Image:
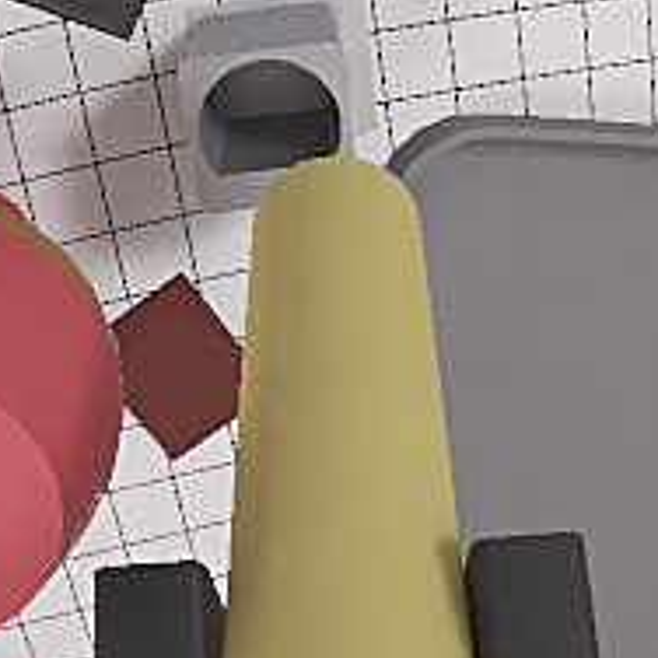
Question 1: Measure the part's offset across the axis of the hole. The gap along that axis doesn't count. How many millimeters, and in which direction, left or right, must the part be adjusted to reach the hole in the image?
10 mm, left
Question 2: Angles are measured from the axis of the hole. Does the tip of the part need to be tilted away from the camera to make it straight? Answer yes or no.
yes
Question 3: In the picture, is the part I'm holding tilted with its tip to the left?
No
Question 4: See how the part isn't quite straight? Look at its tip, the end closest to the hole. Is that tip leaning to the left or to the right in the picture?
Right
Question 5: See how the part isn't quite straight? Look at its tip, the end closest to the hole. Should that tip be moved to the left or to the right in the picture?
Left
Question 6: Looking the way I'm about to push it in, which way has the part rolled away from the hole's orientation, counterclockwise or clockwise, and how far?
Clockwise, 3°.
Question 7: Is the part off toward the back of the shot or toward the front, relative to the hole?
Toward the back
